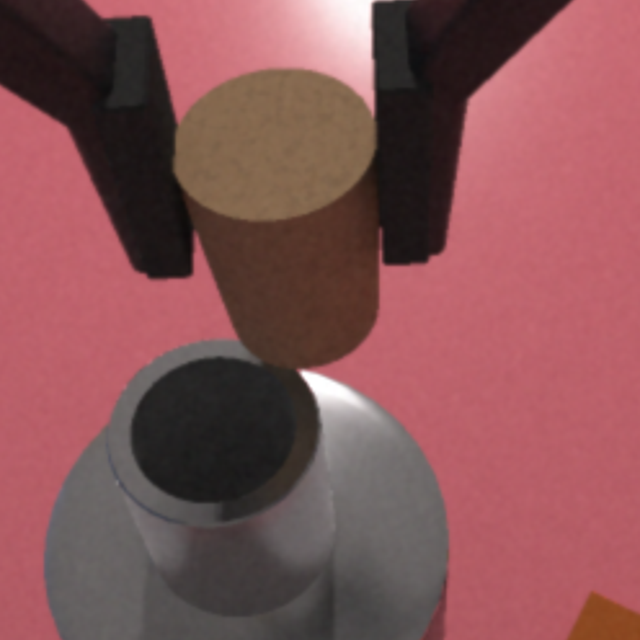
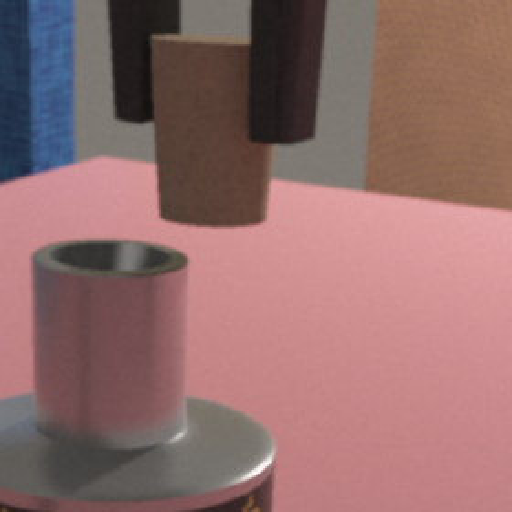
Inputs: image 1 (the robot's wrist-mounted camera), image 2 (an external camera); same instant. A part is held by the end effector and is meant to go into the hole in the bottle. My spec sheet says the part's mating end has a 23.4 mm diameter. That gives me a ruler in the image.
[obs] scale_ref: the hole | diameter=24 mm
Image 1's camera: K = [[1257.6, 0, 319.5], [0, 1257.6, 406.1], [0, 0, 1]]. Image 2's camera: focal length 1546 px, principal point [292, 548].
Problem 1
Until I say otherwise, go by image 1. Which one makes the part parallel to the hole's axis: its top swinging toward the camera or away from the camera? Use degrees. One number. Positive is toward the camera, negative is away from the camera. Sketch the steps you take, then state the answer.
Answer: If it were straight, the part would be seen about 35° from end-on
It's seen about 37° from end-on
Its top leans 37 - 35 = 2° away from the camera, so its lower end points toward the camera
Answer: +2

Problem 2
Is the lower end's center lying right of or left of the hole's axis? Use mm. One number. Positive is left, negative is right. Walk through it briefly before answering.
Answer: Lower end at [304, 307], hole at [213, 427]
Gap along the axis ≈ 7.4 mm
Pushed straight in, it lands at [308, 335]
Its miss has a component of 112.3 px right
Scale that way ≈ 6.9 px/mm
Offset = 112.3 / 6.9 = 16.3 mm
Answer: -16.3

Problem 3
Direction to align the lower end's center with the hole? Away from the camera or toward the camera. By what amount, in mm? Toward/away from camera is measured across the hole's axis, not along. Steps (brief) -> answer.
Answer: Image 1: lower end at [304, 307], hole at [213, 427]
Image 2: lower end at [212, 218], hole at [110, 256]
Let g be the gap along the axis, d the offset away from image 1's camera, and s the offset to the right in image 1
s ≈ 16.3 mm
In image 1 it looks 12.9 mm out along the axis: 0.51 g + 0.86 d - 0.08 s = 12.9
In image 2 it looks 7.9 mm out along the axis: 0.97 g + 0.2 d - 0.11 s = 7.9
Solving: g = 7.5 mm, d = 12.1 mm
Answer: Toward, 12.1 mm
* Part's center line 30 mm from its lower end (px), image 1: [277, 162]
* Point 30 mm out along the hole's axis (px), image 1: [178, 307]
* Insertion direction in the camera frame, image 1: [0.07, 0.50, 0.86]
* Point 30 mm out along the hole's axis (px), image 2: [111, 98]
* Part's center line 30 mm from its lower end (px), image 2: [216, 59]
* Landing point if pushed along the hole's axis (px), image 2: [211, 255]
